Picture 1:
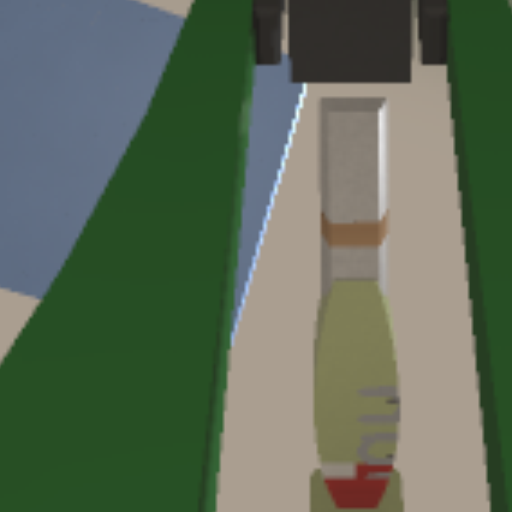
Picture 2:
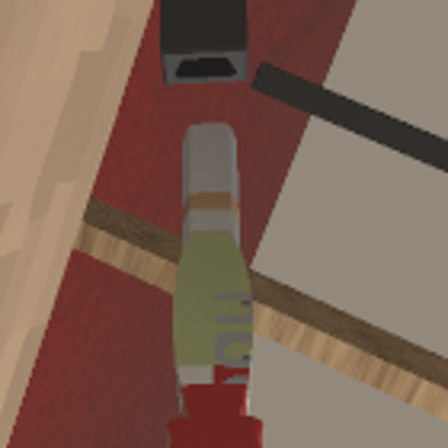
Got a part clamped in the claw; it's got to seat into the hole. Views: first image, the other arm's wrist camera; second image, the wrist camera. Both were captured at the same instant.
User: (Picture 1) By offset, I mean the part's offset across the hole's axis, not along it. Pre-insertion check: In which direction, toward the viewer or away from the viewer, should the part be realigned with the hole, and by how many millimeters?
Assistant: Toward the viewer, 1.7 mm

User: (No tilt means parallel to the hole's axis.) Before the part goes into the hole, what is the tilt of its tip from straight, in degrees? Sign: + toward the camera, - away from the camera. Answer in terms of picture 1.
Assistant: -17°

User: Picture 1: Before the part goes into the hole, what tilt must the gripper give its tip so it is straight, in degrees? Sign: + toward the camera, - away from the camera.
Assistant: +17°
